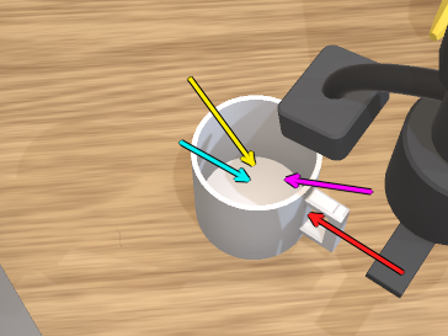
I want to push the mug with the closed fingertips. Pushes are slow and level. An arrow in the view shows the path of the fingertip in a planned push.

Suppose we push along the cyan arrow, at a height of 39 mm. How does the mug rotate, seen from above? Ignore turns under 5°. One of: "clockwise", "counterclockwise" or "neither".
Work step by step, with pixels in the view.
The push goes from (181, 142) to (247, 179).
In the view, it goes mostly right.
The center of mass is at (261, 188).
The push's line passes through the center of mass.
Pushing right, through the center of mass, slides it with almost no turn.
Answer: neither
